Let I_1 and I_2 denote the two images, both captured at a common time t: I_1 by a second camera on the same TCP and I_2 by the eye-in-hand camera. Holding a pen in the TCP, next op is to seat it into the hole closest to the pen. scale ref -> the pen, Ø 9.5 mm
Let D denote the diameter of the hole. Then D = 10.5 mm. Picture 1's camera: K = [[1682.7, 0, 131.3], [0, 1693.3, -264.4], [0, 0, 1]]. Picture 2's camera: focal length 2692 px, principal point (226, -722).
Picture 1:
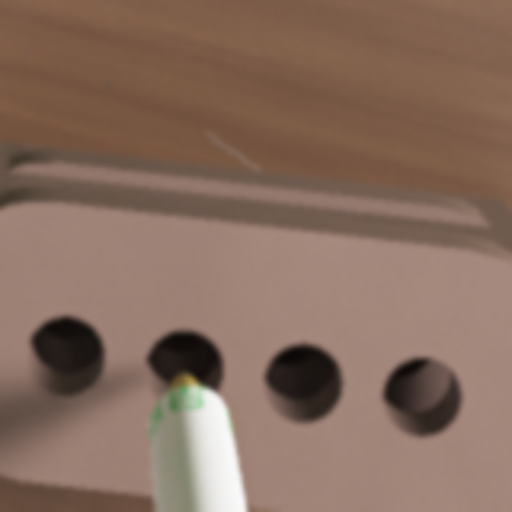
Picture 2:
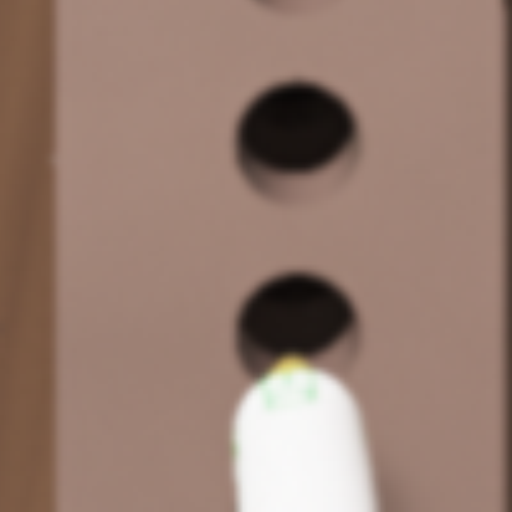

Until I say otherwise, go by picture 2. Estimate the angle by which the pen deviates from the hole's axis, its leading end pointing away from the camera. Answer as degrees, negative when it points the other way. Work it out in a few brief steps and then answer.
If it were straight, the pen would be seen about 22° from end-on
It's seen about 21° from end-on
Its tail end leans 22 - 21 = 1° closer to the camera, so its leading end points farther from the camera
Final answer: +1
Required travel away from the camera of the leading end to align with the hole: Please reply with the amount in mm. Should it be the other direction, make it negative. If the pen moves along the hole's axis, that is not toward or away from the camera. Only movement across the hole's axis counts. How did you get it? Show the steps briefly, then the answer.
Picture 2: leading end at (290, 360), hole at (297, 335)
Picture 1: leading end at (181, 374), hole at (184, 369)
Let g be the gap along the axis, d the offset away from picture 2's camera, and s the offset to the right in picture 2
s ≈ -0.7 mm
In picture 2 it looks 1.8 mm out along the axis: 0.37 g + 0.93 d = 1.8
In picture 1 it looks 0.6 mm out along the axis: 0.35 g - 0.13 d + 0.93 s = 0.6
Solving: g = 3.7 mm, d = 0.4 mm
Final answer: -0.4
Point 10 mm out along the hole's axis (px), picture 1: (187, 399)
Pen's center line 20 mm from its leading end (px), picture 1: (190, 444)
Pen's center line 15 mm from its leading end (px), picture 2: (299, 435)
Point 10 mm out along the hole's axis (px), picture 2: (301, 385)
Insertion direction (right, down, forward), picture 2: [0.00, 0.00, 1.00]
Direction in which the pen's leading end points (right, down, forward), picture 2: [-0.02, 0.03, 1.00]
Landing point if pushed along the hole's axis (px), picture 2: (289, 342)
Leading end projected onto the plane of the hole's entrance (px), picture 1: (181, 363)
